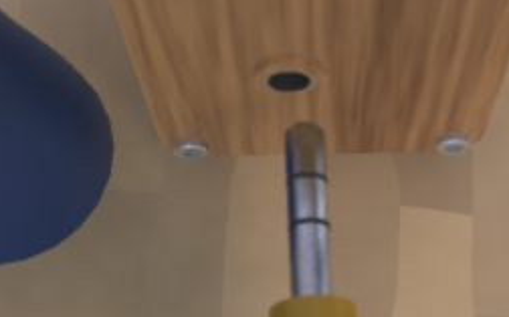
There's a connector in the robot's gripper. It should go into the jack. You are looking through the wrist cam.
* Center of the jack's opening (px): x=289, y=81
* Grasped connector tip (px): x=304, y=129
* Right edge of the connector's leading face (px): x=318, y=128
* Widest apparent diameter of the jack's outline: 43 px
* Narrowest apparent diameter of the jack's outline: 21 px
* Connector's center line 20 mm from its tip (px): x=310, y=248
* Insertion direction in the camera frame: [-0.02, -0.98, 0.22]
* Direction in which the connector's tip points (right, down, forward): [-0.05, -0.95, 0.32]
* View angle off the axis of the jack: 62°
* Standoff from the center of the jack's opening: 11 mm
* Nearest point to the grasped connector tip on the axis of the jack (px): x=290, y=144
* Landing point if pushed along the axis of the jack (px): x=302, y=64
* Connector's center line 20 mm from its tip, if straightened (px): x=306, y=253
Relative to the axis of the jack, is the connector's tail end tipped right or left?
Right
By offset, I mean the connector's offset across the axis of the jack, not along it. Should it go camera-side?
No.
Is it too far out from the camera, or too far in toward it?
Too far in toward the camera, 6 mm.
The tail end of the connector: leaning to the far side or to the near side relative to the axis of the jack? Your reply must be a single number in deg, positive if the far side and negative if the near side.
-6
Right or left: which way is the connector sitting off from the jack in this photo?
right
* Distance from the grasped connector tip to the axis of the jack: 6 mm
